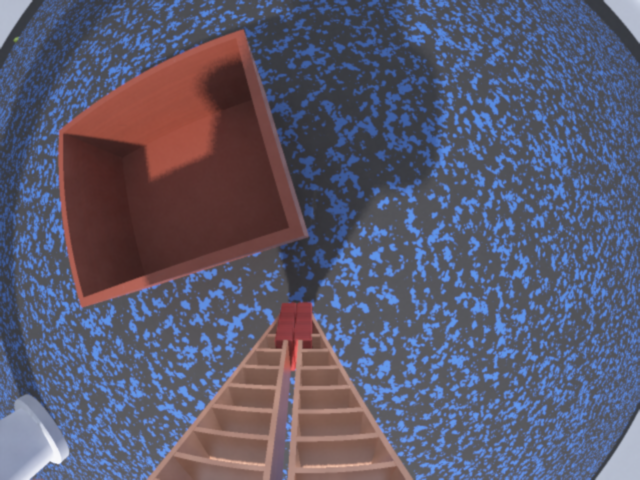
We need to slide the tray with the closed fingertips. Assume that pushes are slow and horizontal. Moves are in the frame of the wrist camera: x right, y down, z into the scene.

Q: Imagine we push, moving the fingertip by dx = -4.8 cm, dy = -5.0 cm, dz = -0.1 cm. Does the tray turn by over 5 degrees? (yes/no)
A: no
